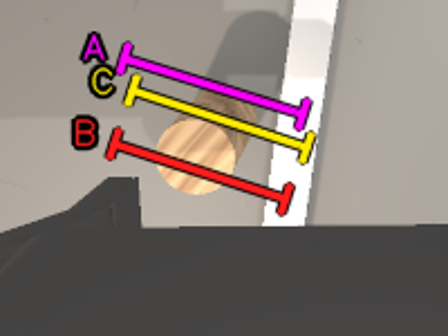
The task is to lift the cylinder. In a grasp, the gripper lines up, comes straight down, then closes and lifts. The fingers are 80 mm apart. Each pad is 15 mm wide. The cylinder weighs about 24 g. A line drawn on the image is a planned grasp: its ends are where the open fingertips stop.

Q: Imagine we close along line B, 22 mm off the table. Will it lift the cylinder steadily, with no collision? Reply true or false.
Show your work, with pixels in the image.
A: Open fingertips: (114, 143) and (285, 199)
Way in: clear.
The fingers overlap it by 27 mm from their tips.
They meet a corner or a slope.
That's too steep for friction to hold.
Answer: false
